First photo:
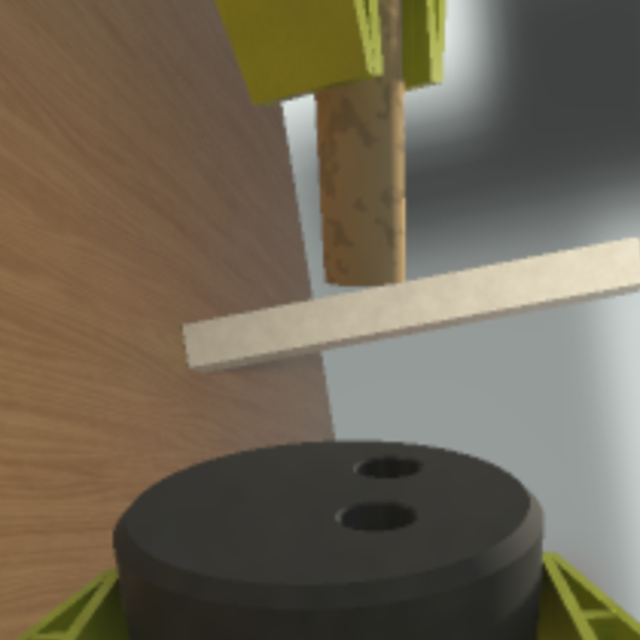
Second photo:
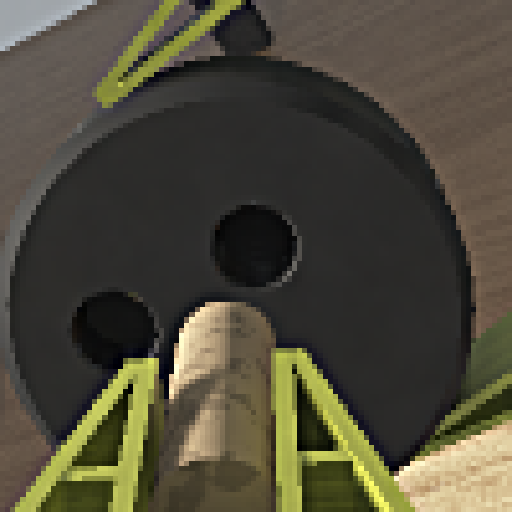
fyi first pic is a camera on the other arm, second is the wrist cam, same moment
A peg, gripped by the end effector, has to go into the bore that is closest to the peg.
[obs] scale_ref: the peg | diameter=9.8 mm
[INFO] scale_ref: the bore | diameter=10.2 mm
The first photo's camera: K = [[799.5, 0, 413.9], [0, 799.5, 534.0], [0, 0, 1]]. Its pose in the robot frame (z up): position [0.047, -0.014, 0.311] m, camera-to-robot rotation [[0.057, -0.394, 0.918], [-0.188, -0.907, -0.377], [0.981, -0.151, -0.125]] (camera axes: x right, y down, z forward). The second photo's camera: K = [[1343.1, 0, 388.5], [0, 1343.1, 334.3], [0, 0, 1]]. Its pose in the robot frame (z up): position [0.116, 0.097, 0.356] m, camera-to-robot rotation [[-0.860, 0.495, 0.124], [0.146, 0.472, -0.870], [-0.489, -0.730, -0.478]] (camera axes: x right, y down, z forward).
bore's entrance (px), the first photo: (377, 515)
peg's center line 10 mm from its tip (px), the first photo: (362, 190)
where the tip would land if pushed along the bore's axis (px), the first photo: (372, 508)
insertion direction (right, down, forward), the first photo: [0.01, 0.92, 0.39]
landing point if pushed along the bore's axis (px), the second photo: (241, 263)
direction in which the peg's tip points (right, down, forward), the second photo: [-0.09, -0.31, 0.95]
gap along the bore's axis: 29 mm
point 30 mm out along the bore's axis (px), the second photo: (243, 330)
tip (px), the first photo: (365, 280)
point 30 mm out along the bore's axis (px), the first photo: (369, 277)
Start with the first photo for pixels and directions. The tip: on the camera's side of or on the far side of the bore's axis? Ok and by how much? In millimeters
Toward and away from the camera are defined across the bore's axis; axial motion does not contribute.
3 mm to the far side
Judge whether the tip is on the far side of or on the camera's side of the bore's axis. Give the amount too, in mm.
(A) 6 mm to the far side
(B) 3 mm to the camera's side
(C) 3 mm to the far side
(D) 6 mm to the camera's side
C
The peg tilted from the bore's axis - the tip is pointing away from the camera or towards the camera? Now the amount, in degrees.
2° away
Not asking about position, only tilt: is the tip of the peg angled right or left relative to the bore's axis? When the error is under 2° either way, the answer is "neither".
neither
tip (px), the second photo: (227, 347)
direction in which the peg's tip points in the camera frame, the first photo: [0.01, 0.90, 0.43]
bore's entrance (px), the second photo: (254, 247)
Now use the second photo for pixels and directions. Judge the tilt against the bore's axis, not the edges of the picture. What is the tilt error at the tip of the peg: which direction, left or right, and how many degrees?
Left, 2°
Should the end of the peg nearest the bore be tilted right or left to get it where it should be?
right
